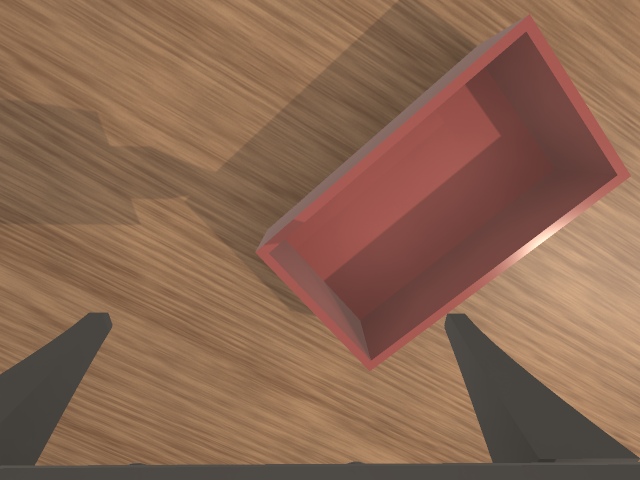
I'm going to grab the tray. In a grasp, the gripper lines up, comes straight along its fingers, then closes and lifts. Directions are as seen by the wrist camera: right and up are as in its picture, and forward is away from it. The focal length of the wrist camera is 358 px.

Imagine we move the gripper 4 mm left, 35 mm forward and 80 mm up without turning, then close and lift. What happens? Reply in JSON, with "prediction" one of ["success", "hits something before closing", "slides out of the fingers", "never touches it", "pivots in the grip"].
{"prediction": "hits something before closing"}

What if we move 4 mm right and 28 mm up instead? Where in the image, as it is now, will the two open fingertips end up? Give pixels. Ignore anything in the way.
(123, 226) and (458, 228)

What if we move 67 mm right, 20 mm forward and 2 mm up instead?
(329, 299) and (610, 300)
